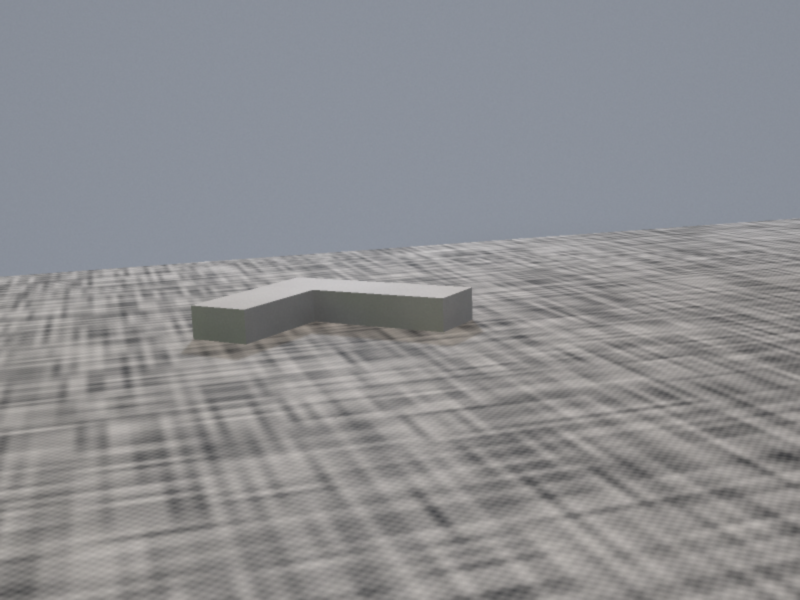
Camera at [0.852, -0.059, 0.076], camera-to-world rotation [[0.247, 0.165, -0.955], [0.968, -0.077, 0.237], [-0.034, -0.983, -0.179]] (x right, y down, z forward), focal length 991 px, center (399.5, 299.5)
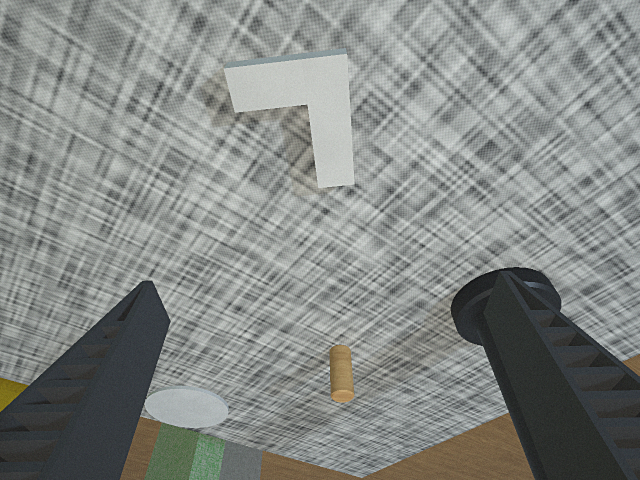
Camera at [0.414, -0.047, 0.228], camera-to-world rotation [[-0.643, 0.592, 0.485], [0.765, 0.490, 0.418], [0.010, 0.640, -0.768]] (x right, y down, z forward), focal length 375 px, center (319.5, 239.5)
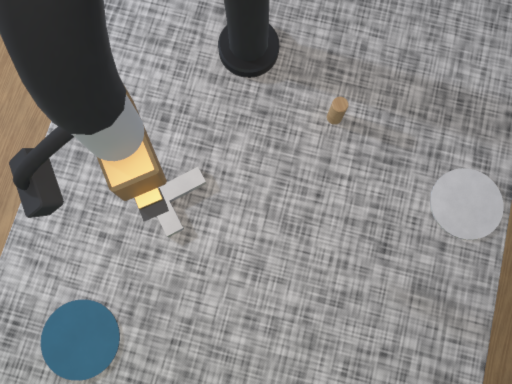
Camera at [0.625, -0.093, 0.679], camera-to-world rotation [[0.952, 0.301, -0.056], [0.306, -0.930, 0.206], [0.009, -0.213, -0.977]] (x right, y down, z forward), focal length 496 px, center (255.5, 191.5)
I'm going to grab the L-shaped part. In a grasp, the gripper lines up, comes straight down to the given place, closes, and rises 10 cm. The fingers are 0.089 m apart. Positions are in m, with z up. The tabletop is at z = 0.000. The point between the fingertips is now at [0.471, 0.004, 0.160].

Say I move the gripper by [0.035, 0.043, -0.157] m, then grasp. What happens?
It's held firmly, and lifts cleanly.
